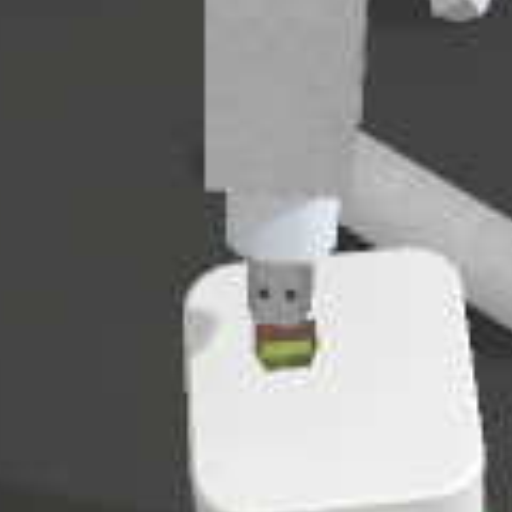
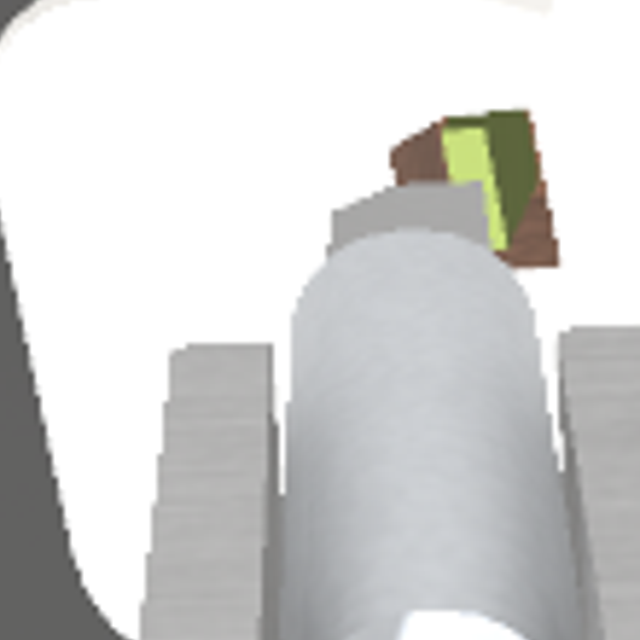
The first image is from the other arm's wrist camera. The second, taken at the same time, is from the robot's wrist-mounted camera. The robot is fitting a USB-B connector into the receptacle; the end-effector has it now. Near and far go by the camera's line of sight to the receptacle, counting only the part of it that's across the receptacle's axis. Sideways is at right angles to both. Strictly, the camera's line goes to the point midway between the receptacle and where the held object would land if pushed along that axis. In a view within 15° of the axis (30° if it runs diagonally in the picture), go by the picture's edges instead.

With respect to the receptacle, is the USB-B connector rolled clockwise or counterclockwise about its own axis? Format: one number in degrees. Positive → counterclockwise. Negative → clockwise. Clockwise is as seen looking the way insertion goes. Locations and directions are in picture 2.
-8
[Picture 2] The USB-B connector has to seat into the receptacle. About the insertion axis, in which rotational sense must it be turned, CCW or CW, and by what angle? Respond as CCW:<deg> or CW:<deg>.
CCW:8
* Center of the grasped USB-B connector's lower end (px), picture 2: (408, 263)
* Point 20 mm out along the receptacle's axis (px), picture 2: (398, 341)
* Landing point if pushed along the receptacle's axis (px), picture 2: (446, 192)
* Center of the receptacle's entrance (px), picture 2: (472, 195)
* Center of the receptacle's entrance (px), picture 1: (286, 345)
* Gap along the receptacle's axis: 10.3 mm
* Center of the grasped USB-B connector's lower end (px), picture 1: (279, 307)
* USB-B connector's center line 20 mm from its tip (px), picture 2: (420, 460)
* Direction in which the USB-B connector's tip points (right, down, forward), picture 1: [-0.10, 0.80, 0.60]
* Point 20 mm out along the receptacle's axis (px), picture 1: (276, 253)
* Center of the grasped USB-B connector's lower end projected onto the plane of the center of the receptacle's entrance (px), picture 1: (284, 353)
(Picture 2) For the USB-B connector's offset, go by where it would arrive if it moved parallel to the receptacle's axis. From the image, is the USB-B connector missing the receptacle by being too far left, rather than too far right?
Yes
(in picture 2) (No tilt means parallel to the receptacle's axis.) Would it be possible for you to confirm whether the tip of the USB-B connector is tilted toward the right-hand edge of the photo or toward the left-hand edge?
It is tilted toward the left-hand edge.
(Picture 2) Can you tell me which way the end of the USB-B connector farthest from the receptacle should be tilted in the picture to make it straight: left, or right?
Left
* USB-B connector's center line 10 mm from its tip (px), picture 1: (281, 248)
